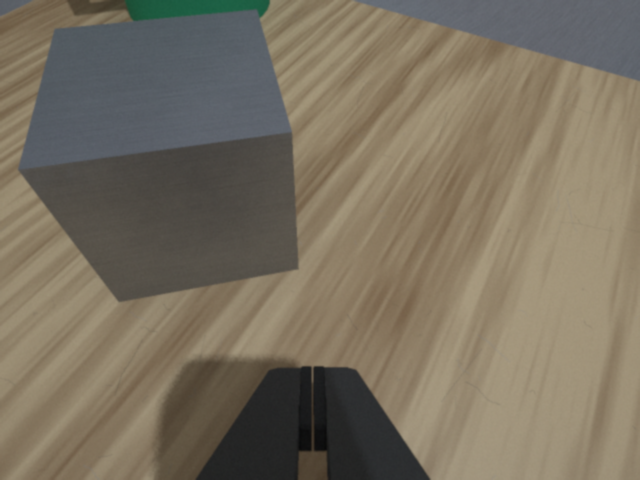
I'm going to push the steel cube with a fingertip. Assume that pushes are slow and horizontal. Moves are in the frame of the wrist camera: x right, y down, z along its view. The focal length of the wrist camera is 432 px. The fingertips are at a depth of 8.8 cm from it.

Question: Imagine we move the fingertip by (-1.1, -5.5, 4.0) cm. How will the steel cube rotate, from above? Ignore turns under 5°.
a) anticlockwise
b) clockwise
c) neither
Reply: a

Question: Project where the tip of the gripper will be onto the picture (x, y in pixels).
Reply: (276, 149)

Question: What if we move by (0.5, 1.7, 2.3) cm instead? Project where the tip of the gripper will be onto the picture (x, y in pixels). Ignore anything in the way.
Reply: (335, 413)

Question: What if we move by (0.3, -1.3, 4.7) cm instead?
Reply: (324, 289)

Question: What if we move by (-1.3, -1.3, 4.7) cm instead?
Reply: (273, 288)
